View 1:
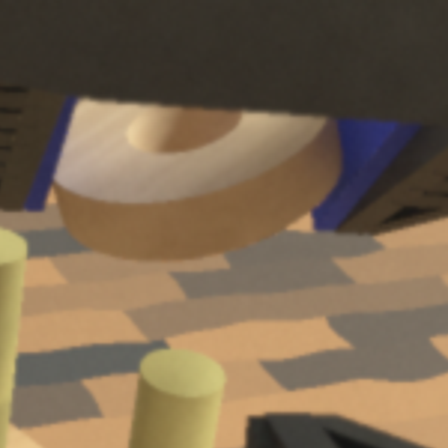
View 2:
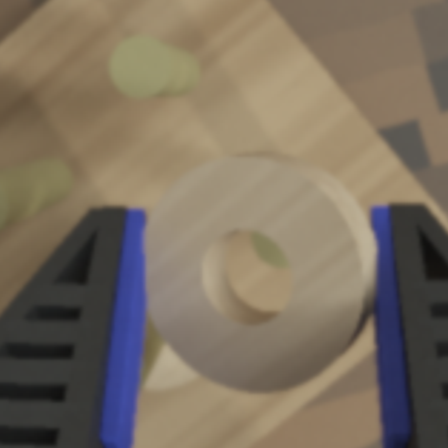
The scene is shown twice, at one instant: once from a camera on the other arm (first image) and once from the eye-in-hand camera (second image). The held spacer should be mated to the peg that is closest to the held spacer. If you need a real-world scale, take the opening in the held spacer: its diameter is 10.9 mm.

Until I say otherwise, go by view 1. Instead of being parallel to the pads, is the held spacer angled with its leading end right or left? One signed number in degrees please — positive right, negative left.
21

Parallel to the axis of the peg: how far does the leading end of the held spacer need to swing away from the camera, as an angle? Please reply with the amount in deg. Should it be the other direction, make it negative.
-6

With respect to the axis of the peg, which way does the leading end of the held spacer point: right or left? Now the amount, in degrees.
Right, 19°

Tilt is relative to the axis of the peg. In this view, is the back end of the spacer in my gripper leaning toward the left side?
Yes

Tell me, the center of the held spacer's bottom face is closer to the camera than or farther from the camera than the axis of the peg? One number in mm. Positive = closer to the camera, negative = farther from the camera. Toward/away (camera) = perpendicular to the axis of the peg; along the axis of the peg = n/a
0
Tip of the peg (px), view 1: (182, 372)
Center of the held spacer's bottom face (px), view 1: (198, 181)
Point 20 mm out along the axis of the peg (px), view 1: (211, 199)
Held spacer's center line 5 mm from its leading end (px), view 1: (187, 137)
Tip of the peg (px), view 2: (282, 237)
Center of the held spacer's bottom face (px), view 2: (268, 266)
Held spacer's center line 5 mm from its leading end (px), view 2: (251, 275)
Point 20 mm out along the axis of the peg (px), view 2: (280, 262)
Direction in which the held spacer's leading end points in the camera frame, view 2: [0.35, -0.08, 0.94]
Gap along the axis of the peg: 22 mm
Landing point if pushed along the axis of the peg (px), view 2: (272, 239)
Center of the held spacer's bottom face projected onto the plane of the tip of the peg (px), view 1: (168, 372)
